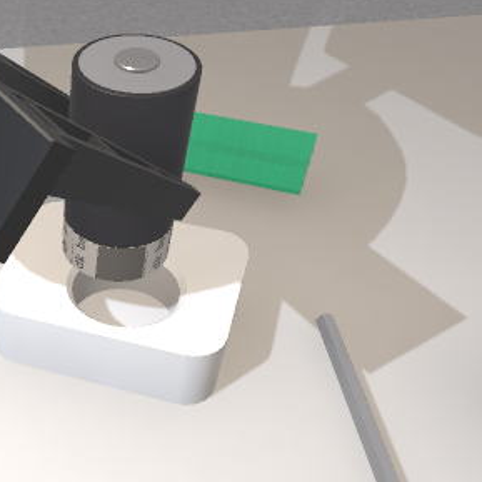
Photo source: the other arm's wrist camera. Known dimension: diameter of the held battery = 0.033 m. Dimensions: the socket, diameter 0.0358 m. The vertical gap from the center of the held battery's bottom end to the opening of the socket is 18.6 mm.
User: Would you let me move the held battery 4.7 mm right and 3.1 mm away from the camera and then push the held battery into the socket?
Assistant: Yes. It's already straight, so go ahead.
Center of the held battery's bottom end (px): (114, 246)
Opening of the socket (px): (125, 284)
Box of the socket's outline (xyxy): [72, 250, 180, 322]
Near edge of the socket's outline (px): (122, 322)
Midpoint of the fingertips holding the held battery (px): (147, 170)
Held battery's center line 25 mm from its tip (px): (122, 180)
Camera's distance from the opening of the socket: 26.3 cm
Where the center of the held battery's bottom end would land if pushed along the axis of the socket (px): (111, 290)
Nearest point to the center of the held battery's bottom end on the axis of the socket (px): (130, 241)
